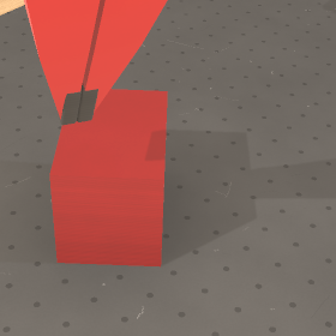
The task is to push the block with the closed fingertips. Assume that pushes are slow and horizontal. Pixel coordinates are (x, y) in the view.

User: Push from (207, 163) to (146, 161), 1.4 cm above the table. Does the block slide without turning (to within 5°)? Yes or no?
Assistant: No
